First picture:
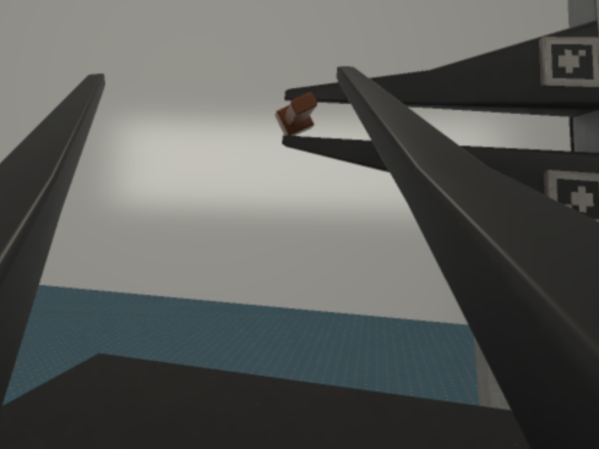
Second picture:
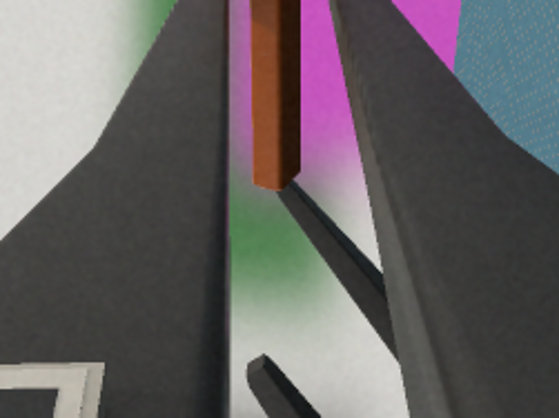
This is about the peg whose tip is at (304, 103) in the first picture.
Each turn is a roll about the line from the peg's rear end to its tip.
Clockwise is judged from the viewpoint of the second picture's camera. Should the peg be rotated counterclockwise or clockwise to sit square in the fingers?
counterclockwise

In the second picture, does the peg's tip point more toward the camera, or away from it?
away
